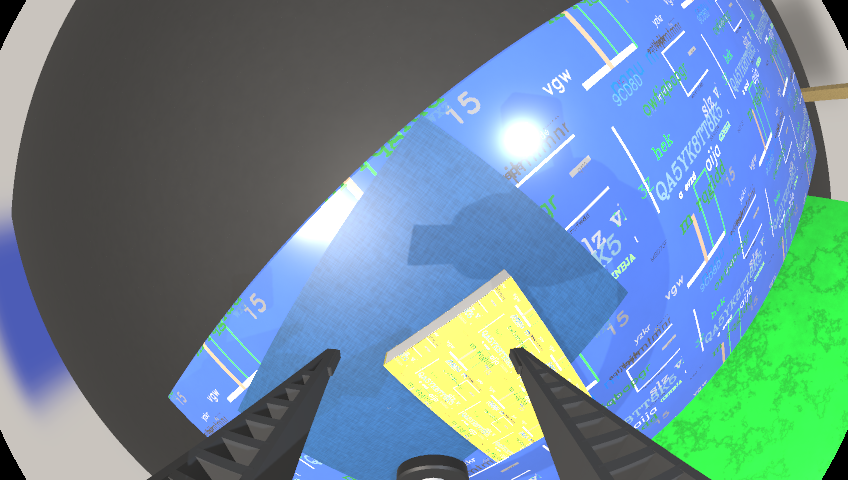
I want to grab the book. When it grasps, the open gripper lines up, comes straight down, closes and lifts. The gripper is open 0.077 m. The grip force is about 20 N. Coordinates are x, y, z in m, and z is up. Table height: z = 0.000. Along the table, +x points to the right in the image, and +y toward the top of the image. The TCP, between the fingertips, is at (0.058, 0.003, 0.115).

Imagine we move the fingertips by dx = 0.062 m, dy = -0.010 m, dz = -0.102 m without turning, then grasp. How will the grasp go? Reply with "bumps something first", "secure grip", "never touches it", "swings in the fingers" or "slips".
slips

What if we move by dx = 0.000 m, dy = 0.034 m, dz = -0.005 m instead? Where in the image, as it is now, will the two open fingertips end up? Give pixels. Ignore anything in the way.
(335, 279) and (513, 278)

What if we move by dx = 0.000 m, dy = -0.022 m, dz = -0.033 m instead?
(358, 354) and (489, 353)
